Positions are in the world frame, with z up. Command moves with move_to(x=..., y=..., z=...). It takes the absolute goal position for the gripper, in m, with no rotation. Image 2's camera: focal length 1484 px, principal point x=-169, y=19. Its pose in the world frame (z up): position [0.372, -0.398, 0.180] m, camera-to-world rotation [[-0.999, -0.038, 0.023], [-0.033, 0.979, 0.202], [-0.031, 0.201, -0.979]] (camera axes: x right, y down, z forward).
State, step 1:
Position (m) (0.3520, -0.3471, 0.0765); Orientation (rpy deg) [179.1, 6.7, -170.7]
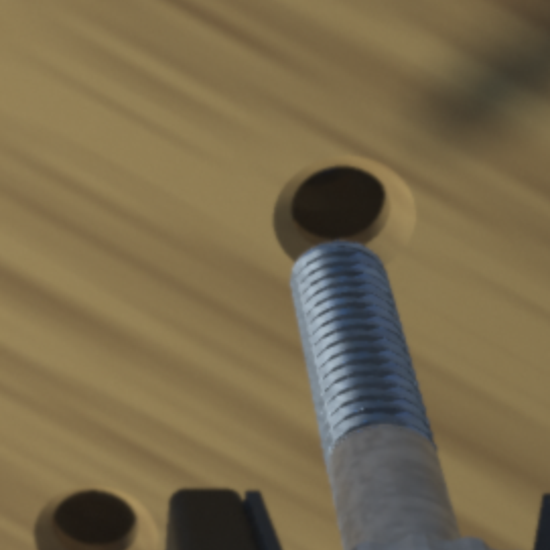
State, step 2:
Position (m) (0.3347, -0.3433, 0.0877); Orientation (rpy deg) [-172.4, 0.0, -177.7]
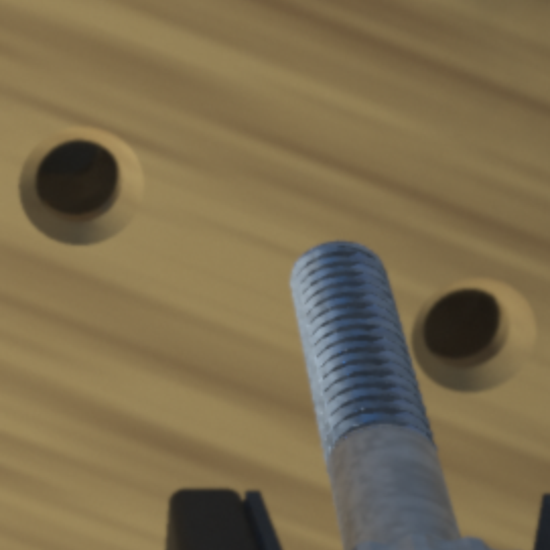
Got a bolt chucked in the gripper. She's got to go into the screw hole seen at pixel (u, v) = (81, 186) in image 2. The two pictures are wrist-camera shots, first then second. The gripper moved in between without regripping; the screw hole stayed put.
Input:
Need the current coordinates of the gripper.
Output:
(0.3347, -0.3433, 0.0877)
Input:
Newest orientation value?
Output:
[-172.4, 0.0, -177.7]
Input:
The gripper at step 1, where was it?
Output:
(0.3520, -0.3471, 0.0765)
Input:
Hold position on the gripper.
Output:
move_to(x=0.3347, y=-0.3433, z=0.0877)
